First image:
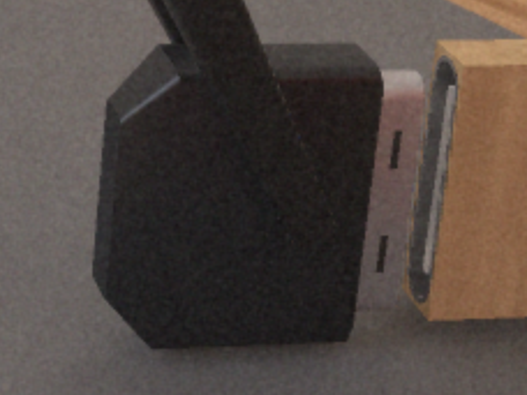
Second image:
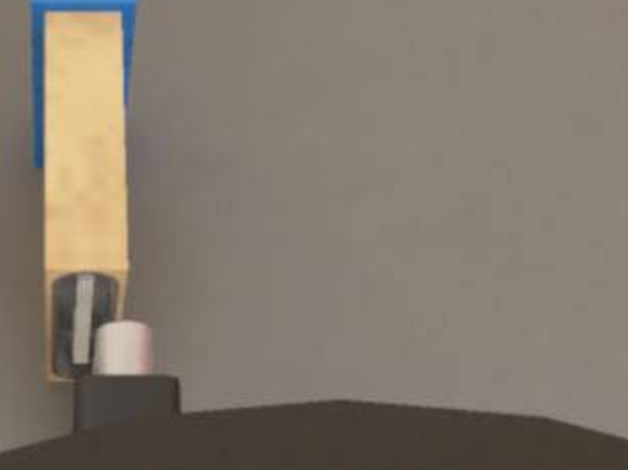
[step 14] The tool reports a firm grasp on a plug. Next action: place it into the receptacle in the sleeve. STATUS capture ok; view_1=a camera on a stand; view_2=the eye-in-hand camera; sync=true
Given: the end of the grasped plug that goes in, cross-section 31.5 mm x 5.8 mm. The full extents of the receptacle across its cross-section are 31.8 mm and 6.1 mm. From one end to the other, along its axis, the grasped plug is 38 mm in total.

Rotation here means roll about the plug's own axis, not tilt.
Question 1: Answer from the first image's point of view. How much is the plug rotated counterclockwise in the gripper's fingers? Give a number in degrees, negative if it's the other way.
0
